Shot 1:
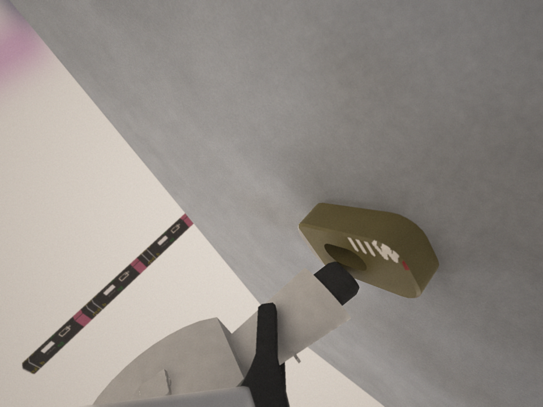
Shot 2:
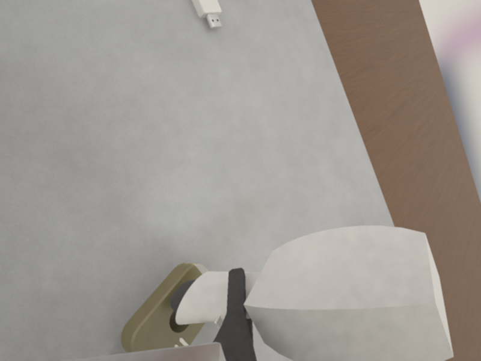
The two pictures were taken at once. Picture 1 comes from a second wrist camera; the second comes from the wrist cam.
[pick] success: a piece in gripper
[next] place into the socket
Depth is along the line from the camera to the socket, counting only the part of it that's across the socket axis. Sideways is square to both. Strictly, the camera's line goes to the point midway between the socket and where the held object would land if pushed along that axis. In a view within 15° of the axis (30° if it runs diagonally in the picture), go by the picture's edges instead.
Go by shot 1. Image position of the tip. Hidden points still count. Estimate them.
(346, 274)
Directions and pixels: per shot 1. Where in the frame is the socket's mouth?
(344, 256)
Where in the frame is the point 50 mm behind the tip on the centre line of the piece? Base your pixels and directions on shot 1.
(208, 382)
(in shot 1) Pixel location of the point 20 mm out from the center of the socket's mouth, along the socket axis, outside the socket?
(301, 310)
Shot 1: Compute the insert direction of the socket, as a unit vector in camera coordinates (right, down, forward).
[0.65, -0.67, 0.35]
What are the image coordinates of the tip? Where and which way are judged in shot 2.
(180, 296)
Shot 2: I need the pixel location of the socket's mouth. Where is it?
(185, 312)
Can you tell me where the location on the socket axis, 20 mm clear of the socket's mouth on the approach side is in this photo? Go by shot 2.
(216, 322)
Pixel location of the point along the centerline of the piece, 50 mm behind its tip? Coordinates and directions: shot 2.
(301, 292)
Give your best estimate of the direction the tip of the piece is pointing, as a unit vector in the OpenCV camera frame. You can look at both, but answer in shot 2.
[-0.81, 0.24, 0.54]
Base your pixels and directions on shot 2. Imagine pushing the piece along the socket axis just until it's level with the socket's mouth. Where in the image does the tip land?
(178, 295)
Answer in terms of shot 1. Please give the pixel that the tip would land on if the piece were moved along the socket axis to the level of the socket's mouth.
(349, 270)
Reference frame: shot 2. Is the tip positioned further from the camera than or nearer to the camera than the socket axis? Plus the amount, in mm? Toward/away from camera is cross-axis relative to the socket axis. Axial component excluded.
Nearer, 5.5 mm
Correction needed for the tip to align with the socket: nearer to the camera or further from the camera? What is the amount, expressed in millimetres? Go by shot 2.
Further, 5.5 mm
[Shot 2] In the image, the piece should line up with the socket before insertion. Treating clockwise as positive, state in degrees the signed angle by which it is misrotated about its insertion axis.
+8°
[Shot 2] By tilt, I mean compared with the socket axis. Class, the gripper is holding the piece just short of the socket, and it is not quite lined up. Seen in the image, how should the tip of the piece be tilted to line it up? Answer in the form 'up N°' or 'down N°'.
up 11°
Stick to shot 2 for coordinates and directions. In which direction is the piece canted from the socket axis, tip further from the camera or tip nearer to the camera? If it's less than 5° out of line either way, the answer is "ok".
Nearer
